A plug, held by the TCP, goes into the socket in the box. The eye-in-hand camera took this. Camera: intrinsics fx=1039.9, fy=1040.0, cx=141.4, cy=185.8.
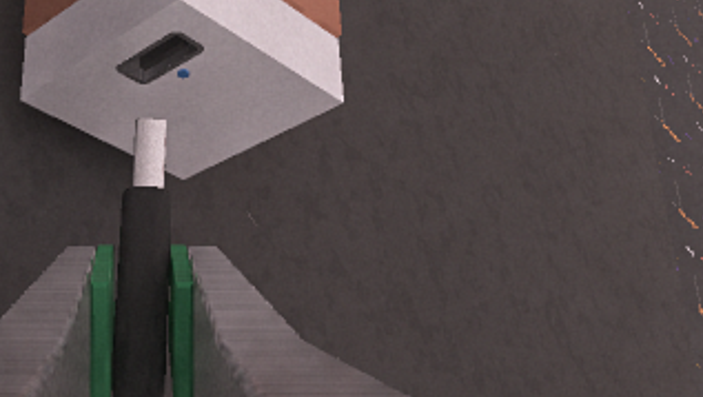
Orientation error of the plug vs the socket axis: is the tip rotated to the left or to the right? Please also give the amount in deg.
Right, 2°

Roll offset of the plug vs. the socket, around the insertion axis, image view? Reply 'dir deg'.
ccw 43

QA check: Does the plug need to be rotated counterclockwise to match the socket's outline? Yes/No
No

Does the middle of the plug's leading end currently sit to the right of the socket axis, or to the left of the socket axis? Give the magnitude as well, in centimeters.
Left, 0.1 cm

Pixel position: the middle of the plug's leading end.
[150, 138]

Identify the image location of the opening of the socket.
[159, 58]

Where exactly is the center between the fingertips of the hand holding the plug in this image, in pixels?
[141, 298]

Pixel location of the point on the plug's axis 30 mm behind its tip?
[141, 326]

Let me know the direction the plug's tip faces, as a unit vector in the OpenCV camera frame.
[0.05, -0.89, 0.45]

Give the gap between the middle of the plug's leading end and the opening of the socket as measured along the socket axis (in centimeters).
1.5 cm

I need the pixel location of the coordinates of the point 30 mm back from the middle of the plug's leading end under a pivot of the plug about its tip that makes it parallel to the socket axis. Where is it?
[147, 325]

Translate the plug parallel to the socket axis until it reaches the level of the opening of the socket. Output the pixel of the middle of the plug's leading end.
[152, 59]
